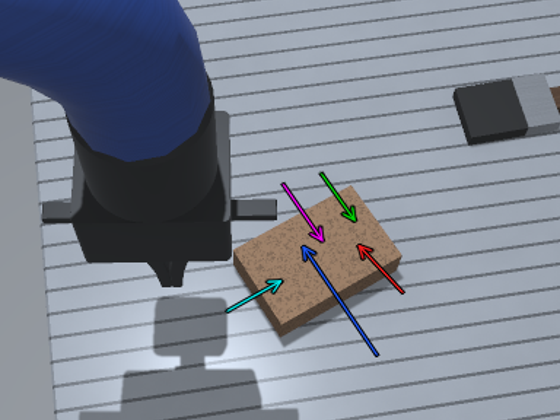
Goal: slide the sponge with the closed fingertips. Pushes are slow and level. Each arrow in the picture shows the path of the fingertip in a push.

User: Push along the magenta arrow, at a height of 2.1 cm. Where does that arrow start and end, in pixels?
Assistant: From (283, 184) to (322, 240)

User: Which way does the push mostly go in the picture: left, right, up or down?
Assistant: down

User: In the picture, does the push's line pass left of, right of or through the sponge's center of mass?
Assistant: Right of it

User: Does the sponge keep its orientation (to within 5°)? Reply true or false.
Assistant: false
